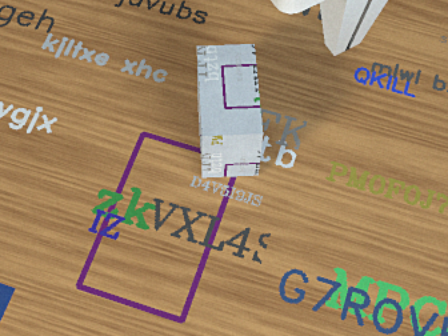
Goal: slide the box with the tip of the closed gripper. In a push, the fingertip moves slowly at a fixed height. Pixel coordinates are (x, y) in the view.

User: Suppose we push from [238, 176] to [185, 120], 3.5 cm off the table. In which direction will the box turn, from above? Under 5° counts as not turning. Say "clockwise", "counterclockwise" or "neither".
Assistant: clockwise
